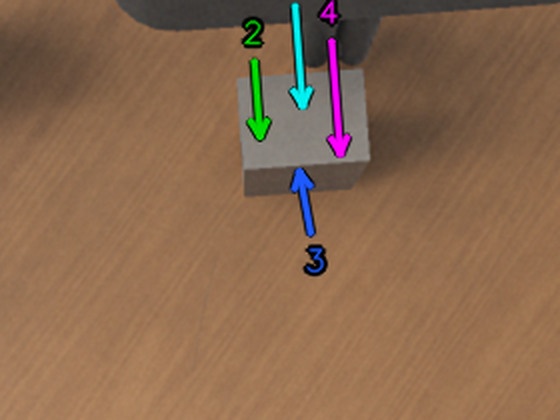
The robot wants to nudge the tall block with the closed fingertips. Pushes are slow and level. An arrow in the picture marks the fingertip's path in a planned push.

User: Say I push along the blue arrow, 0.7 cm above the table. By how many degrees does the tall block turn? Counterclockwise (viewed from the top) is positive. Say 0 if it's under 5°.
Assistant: 0
